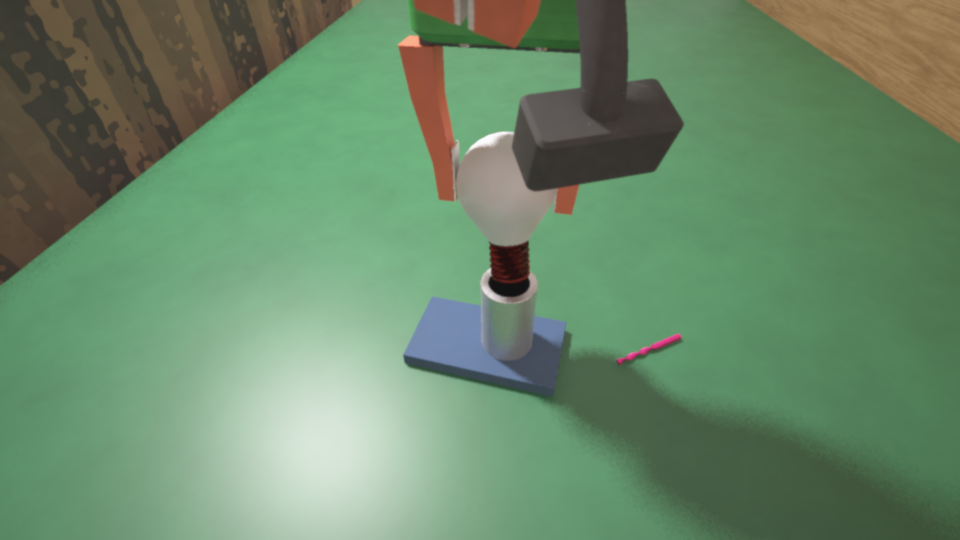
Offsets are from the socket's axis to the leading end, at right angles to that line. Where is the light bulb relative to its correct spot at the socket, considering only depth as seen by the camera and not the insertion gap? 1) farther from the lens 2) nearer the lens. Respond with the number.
1

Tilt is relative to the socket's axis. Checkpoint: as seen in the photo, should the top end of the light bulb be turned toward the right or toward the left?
right

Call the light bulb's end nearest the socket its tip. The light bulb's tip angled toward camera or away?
toward
